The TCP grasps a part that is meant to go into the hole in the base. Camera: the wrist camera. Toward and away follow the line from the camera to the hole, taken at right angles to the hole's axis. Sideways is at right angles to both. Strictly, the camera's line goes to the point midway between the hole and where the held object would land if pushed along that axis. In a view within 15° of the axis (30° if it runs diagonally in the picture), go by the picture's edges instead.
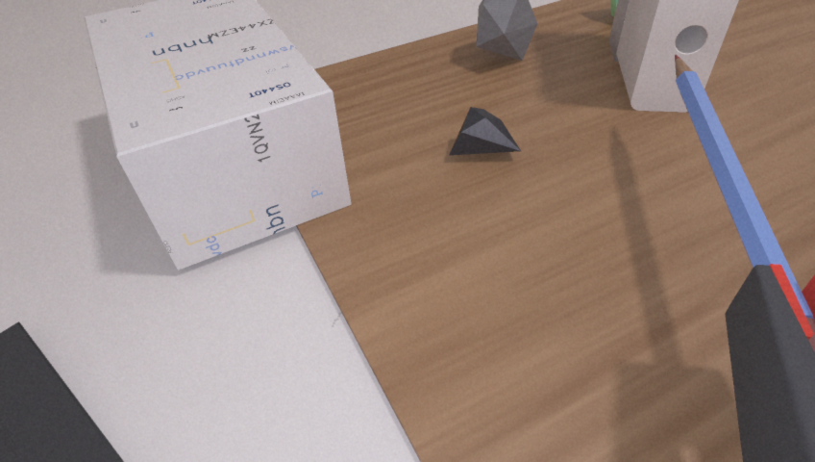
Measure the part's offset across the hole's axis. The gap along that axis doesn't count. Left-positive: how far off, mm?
6.4 mm
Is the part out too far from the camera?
No
